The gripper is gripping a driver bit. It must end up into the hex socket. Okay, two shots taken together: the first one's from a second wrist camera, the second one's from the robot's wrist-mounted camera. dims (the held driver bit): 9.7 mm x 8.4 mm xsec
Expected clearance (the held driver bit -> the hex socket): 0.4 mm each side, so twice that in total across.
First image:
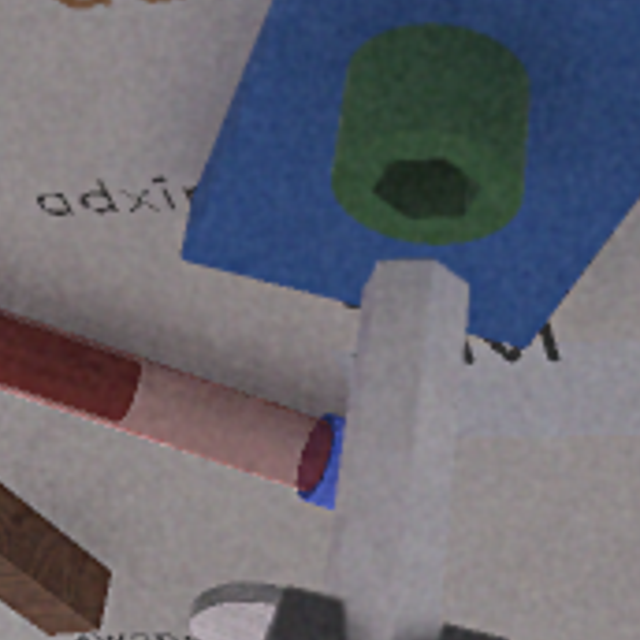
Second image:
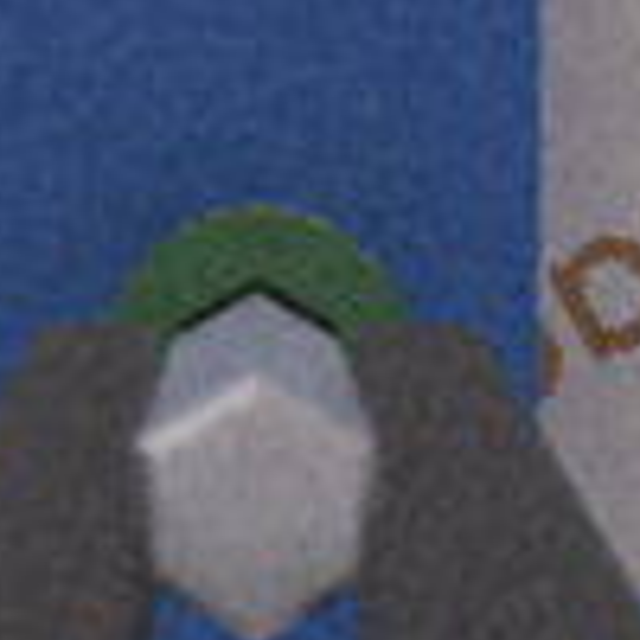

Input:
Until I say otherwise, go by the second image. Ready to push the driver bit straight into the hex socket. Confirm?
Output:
Yes. It's lined up and straight, so push it straight in.
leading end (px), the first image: [416, 282]
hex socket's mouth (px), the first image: [426, 189]
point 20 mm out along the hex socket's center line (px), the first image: [406, 377]
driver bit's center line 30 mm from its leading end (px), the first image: [381, 599]
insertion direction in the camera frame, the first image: [0.12, -0.77, 0.62]
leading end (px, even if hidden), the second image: [256, 385]
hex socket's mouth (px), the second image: [256, 371]
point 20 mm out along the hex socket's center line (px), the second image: [254, 402]
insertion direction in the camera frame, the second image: [0.01, -0.10, 0.99]
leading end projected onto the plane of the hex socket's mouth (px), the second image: [257, 370]
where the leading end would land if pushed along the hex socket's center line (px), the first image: [426, 189]
